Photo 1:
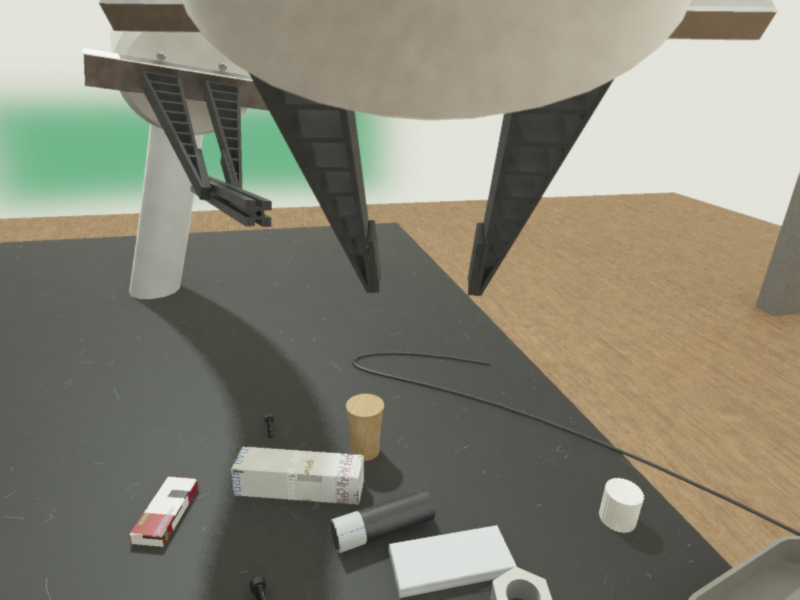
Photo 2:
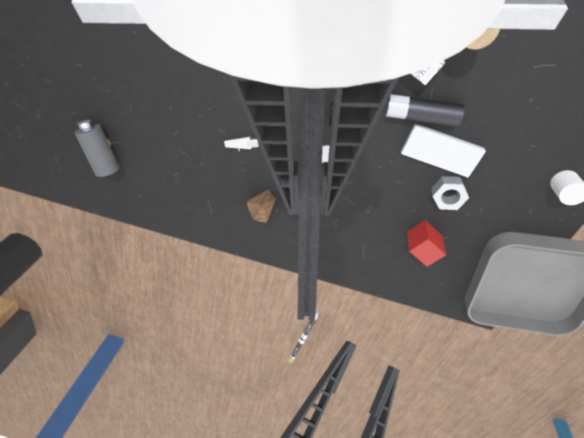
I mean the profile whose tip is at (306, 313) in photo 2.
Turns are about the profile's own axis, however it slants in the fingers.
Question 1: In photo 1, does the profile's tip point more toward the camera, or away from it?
Toward
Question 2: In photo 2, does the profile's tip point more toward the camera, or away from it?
Away
